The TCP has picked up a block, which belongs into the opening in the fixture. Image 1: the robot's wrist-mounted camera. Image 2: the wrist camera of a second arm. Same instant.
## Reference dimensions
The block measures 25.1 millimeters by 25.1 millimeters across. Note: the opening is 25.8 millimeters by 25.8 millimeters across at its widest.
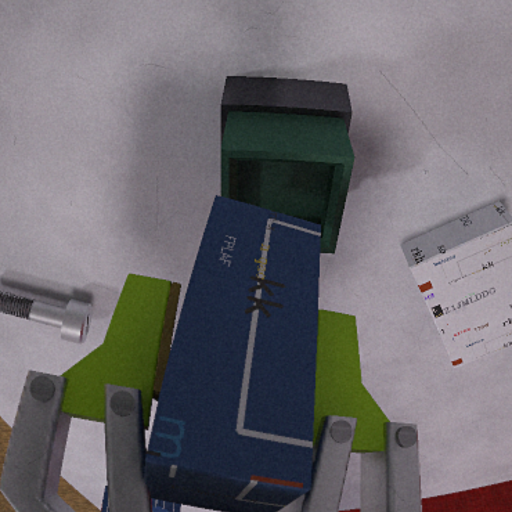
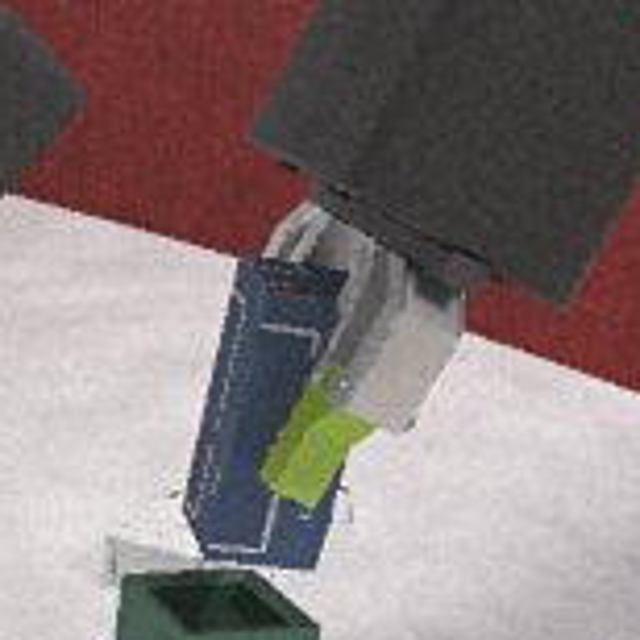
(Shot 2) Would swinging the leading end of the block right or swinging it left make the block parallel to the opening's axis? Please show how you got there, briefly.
Leading end at (246,540)
50 mm back along its center line: (300,328)
If it were straight, that would be at (283,321)
The difference has a component of 18.0 px right
At about 4.84 px/mm, that's 18.0 / 4.84 = 3.7 mm
Its back end leans asin(3.7 / 50) = 4° that way, so its leading end points left
Answer: right
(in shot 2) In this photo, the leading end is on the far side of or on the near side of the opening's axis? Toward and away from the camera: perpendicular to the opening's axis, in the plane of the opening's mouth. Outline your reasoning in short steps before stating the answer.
Shot 2: leading end at (246,540), opening at (220,599)
Shot 1: leading end at (255,246), opening at (283,205)
Let g be the gap along the axis, d the offset away from shot 2's camera, and s the offset to the right in shot 2
s ≈ 3.7 mm
In shot 2 it looks 13.7 mm out along the axis: 0.92 g + 0.39 d = 13.7
In shot 1 it looks -7.2 mm across the axis (right is positive): 0.8 d - 0.59 s = -7.2
Solving: g = 17.5 mm, d = -6.3 mm
Answer: near side
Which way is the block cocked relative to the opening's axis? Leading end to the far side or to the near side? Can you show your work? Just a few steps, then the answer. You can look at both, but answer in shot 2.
If it were straight, the block would be seen about 70° from end-on
It's seen about 66° from end-on
Its back end leans 70 - 66 = 4° to the near side, so its leading end points to the far side
Answer: far side
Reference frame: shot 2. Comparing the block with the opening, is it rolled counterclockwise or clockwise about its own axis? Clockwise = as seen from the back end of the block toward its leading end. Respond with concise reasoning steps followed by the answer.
Across its leading end, its midline runs from (192,535) to (300,545)
Matched to the opening, that would run from (196,541) to (295,539)
So it's rolled about 13° clockwise
Answer: clockwise
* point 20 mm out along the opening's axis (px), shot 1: (284,254)
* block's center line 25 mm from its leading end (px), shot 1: (241,327)
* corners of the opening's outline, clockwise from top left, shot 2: (146,580), (243,574), (296,619), (194,626)
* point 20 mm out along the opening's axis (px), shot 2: (233,517)
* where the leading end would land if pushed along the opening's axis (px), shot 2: (234,612)
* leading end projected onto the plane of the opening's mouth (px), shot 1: (257,204)
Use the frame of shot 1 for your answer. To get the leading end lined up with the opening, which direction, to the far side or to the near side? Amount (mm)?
0.4 mm to the far side
